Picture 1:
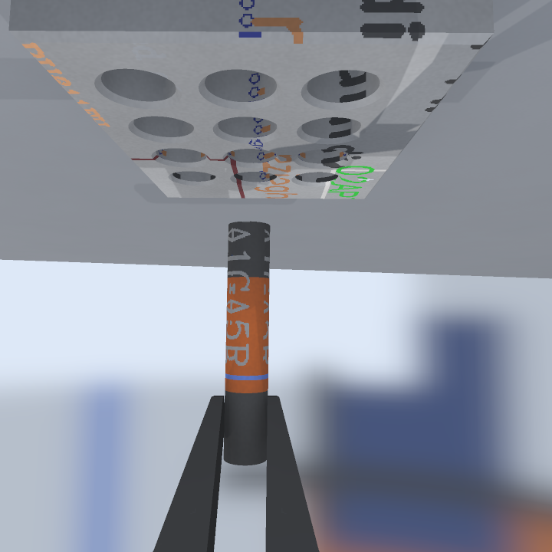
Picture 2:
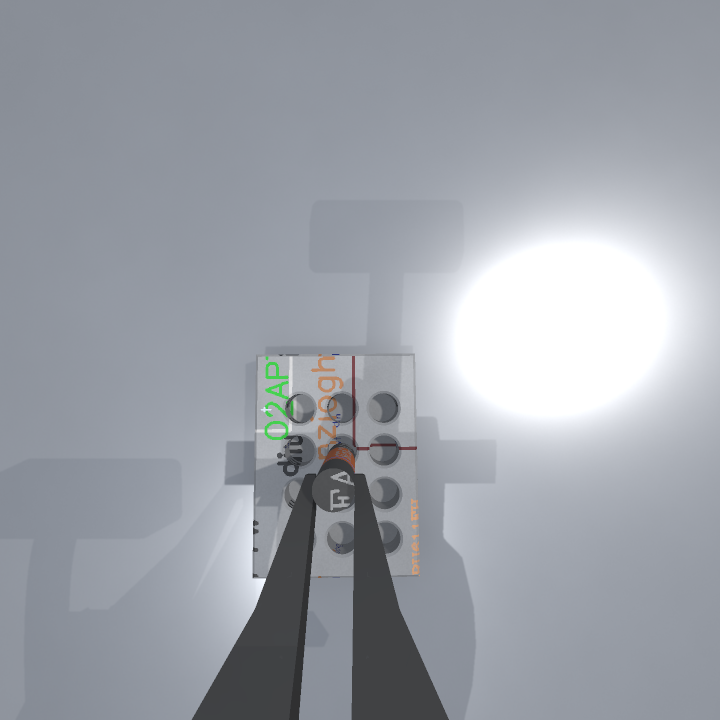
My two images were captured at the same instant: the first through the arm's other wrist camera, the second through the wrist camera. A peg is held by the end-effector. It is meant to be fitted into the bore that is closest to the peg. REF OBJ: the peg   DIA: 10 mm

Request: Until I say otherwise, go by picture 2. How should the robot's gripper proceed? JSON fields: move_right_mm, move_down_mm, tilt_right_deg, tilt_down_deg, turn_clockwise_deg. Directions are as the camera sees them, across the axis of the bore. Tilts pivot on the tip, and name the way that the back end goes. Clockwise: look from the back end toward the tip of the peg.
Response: {"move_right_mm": -0.4, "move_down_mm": 0.0, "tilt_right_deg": 0, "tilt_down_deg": 0, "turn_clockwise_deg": 0}
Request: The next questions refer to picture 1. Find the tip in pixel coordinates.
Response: (249, 225)
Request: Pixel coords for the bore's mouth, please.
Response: (251, 159)
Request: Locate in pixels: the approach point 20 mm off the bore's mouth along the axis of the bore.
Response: (250, 240)
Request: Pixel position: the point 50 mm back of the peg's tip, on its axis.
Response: (245, 440)
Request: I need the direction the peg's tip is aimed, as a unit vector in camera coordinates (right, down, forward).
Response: [0.01, -0.99, 0.10]
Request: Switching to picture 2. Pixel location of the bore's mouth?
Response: (341, 451)
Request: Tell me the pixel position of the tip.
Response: (341, 457)
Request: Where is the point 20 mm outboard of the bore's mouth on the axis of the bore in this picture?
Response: (339, 458)
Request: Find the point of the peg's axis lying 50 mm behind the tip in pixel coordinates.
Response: (334, 486)
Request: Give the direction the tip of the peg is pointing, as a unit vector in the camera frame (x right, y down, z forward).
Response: [-0.01, 0.10, 1.00]
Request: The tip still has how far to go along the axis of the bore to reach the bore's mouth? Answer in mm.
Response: 16.4 mm
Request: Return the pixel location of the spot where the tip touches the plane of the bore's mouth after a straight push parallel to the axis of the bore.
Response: (342, 451)
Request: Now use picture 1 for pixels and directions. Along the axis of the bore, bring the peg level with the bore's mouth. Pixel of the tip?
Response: (250, 158)
